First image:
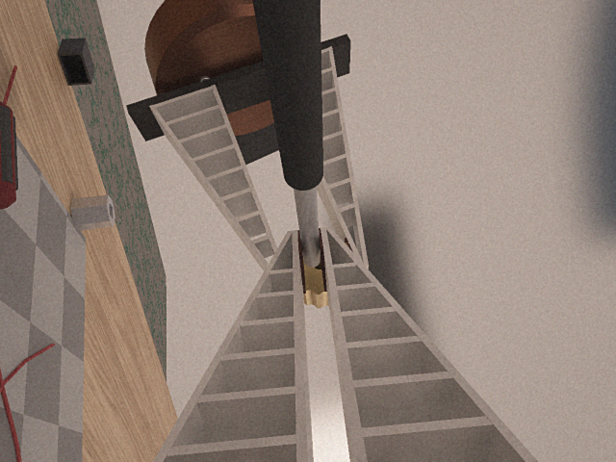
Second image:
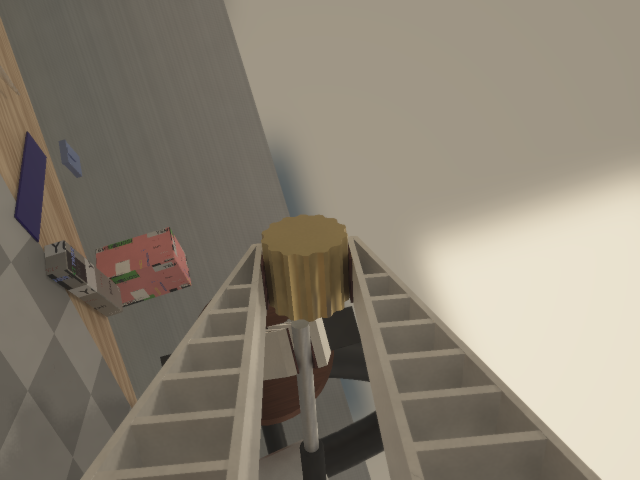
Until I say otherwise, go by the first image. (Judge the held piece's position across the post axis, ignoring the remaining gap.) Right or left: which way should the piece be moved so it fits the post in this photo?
left

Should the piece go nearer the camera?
Yes

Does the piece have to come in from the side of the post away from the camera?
Yes
